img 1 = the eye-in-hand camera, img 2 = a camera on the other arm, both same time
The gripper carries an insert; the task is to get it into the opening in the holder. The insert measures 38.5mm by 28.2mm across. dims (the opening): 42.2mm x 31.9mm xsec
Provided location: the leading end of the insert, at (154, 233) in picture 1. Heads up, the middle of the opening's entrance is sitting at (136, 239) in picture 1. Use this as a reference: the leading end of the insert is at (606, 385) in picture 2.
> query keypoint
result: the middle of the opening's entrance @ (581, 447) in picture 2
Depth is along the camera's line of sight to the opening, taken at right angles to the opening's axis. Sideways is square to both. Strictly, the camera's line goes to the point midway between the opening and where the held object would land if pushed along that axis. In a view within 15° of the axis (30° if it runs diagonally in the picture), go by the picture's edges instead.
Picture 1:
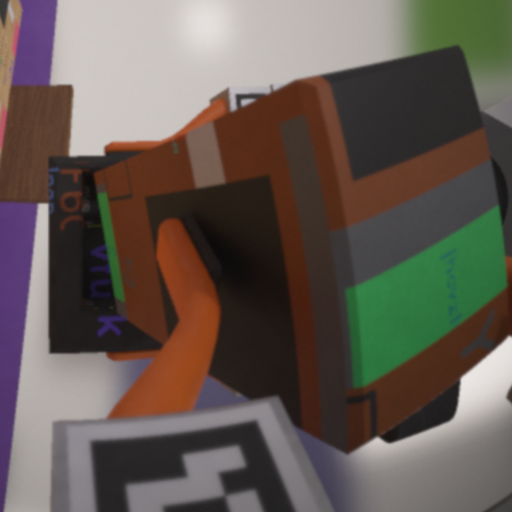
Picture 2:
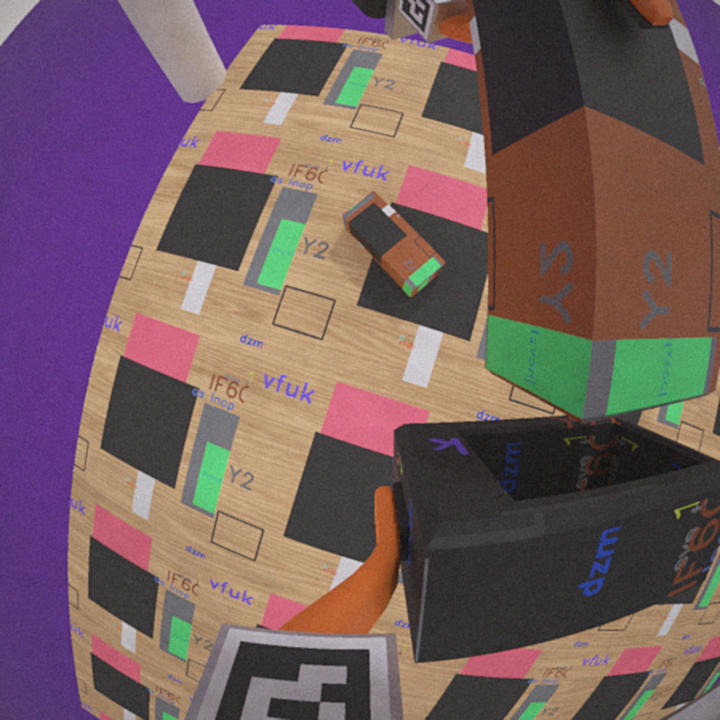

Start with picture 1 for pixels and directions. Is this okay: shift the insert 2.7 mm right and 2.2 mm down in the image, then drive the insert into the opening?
No. That move goes the wrong way. Swing the insert's back end 6° left, pivoting on its tip. Twist it 9° clockwise, as seen from its back end. Shift the insert 2.7 mm left and 2.2 mm down in the image. Then slide it straight in.
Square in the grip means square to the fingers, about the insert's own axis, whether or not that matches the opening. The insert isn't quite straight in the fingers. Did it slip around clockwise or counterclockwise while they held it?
It slipped around counterclockwise, 9 degrees.
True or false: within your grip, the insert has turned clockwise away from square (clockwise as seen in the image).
False
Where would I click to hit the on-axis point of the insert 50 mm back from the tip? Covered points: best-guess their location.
(244, 237)
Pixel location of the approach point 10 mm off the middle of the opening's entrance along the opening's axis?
(143, 241)
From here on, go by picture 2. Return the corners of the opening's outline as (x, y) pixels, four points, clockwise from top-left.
(460, 430), (615, 418), (706, 459), (516, 497)
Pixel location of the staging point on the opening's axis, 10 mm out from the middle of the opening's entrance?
(587, 397)
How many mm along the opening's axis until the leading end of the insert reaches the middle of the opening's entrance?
12.5 mm
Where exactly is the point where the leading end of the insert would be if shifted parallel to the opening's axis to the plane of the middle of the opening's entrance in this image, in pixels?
(598, 450)
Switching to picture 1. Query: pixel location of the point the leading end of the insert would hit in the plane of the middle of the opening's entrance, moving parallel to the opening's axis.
(145, 231)
